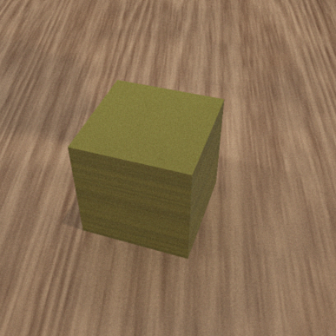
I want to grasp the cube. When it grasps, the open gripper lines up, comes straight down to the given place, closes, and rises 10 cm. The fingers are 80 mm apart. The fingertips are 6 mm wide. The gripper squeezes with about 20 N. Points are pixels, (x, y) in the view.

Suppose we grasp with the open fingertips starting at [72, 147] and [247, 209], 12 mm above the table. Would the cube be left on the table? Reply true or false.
false
